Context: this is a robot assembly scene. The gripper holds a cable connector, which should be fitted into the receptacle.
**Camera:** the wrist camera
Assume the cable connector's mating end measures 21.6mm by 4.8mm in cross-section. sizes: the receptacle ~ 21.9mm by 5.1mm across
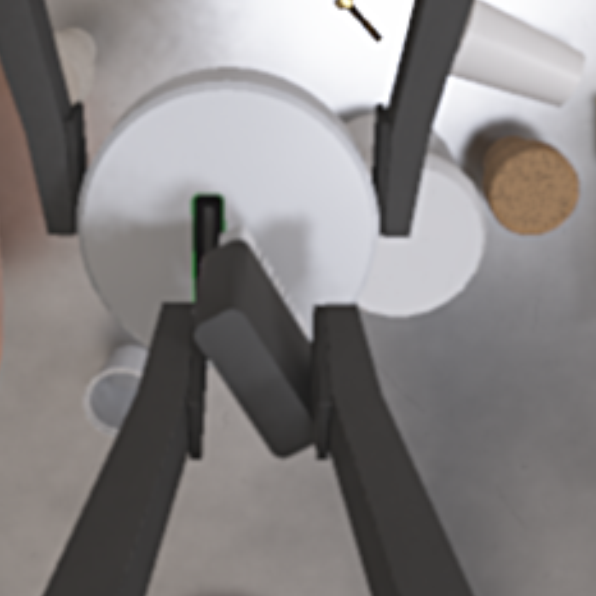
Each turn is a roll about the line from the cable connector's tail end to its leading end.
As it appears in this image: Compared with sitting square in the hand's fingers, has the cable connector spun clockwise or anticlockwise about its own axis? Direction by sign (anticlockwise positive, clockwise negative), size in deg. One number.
+30.5
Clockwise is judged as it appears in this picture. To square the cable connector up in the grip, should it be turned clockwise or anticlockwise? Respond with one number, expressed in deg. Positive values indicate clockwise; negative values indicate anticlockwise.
+30.5
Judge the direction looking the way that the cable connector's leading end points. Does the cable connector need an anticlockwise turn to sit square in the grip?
No
